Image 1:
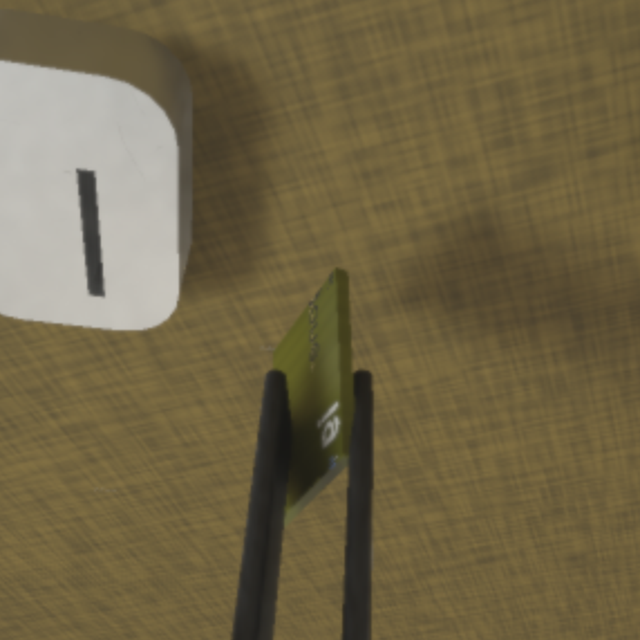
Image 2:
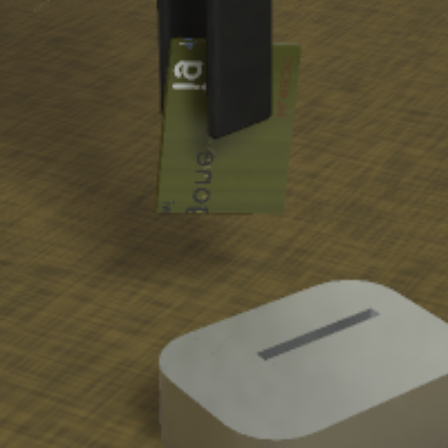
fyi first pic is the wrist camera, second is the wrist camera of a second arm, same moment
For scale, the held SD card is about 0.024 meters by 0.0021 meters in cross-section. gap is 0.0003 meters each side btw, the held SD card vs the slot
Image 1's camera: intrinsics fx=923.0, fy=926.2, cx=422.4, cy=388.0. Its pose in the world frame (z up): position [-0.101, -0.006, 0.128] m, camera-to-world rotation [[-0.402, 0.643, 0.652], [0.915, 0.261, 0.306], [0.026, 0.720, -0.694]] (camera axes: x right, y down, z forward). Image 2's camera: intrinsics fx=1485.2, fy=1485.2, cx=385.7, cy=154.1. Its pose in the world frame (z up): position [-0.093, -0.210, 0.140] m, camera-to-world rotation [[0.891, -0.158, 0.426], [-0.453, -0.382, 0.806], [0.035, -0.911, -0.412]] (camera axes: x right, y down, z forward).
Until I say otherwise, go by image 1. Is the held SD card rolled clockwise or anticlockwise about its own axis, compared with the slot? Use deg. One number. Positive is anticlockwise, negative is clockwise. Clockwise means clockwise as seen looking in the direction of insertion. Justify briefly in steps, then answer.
Across its leading end, its midline runs from x=302, y=310 to x=314, y=314
Matched to the slot, that would run from x=302, y=312 to x=315, y=312
So it's rolled about 19° clockwise
So: -19

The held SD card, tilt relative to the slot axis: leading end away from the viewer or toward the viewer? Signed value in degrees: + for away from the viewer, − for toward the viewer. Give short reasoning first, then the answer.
If it were straight, the held SD card would be seen about 42° from end-on
It's seen about 53° from end-on
Its rear end leans 53 - 42 = 11° away from the viewer, so its leading end points toward the viewer
So: -11

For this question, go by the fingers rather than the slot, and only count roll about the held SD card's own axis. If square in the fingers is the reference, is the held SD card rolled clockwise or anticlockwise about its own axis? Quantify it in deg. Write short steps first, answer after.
Across its leading end, its midline runs from x=302, y=310 to x=314, y=314
Square in the fingers, that would run from x=302, y=312 to x=315, y=312
So it's rolled about 29° clockwise
So: 29° clockwise

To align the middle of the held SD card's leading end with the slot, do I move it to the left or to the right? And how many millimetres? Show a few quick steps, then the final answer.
Leading end at x=308, y=312, slot at x=91, y=236
Gap along the axis ≈ 7.6 mm
Pushed straight in, it lands at x=311, y=281
Its miss has a component of 224.2 px to the right
Scale that way ≈ 6.43 px/mm
Offset = 224.2 / 6.43 = 34.9 mm
So: 34.9 mm left

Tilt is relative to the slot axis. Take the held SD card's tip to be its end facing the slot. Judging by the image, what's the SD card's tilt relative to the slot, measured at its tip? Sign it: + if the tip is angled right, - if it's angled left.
-7°

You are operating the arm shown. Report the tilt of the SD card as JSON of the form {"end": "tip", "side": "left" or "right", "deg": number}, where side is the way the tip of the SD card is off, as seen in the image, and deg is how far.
{"end": "tip", "side": "left", "deg": 7}
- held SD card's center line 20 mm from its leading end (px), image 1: x=310, y=421
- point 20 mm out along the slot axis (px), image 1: x=60, y=322
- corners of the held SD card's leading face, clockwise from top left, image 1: x=335, y=266, x=348, y=270, x=284, y=353, x=273, y=350
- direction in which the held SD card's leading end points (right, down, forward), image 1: [-0.08, -0.84, 0.53]
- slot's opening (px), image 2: x=320, y=333
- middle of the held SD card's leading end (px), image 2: x=219, y=212
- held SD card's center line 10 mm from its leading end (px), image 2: x=224, y=159
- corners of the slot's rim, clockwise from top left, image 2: x=255, y=353, x=371, y=308, x=381, y=314, x=265, y=360
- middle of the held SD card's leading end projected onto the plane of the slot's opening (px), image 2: x=220, y=249
